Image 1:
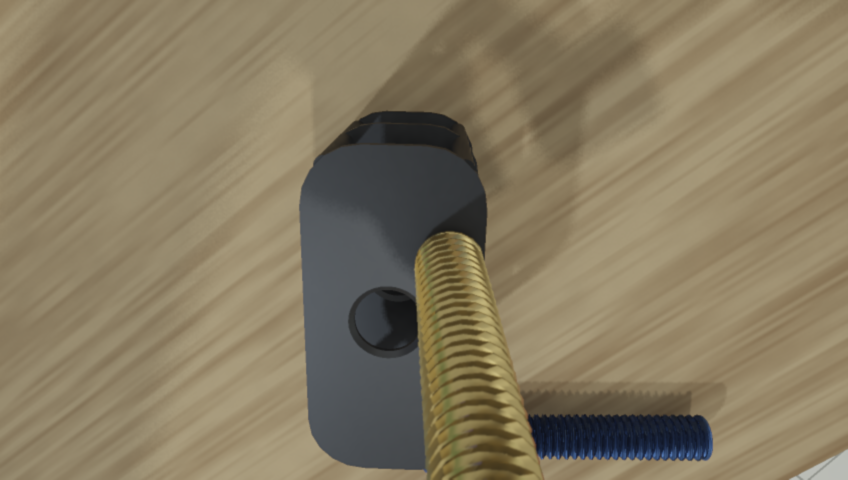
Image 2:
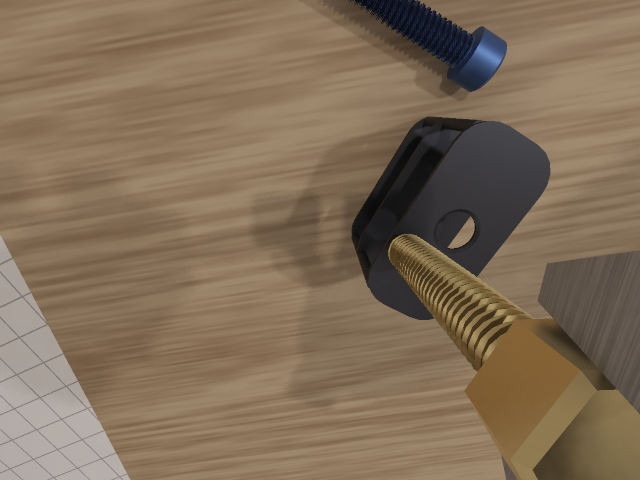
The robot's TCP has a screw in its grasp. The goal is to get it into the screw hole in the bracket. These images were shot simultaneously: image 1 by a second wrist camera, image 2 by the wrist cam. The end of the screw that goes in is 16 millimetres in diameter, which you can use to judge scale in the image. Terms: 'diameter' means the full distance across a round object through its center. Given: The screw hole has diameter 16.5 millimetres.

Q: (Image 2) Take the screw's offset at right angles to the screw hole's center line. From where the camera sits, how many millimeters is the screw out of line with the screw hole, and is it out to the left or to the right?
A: 20 mm, to the left
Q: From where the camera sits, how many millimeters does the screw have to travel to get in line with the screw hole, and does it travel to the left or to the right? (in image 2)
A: 20 mm, to the right
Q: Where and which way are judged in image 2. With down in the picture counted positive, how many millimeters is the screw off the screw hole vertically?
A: 8 mm
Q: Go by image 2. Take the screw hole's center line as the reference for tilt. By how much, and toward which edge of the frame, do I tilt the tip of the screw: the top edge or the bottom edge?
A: 8° toward the top edge
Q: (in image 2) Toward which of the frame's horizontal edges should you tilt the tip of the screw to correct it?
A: Toward the top edge
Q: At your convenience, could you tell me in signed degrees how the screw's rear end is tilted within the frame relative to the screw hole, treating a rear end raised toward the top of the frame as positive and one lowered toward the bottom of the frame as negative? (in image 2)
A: +8°
